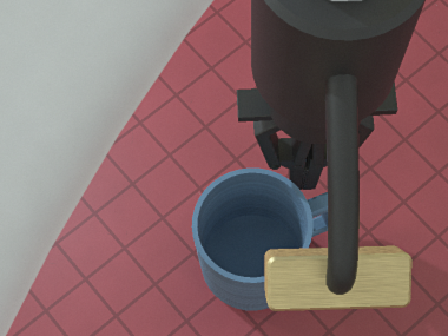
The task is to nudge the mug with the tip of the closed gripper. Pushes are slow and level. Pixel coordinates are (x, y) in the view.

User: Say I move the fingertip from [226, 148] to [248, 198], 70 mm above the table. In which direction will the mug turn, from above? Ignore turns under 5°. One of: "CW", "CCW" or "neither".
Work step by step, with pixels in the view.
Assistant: In the view, it goes mostly down.
The center of mass is at [259, 243]. Projected to the push's height, it's at [260, 228].
The push's line passes through the center of mass.
Pushing down, through the center of mass, slides it with almost no turn.
Answer: neither
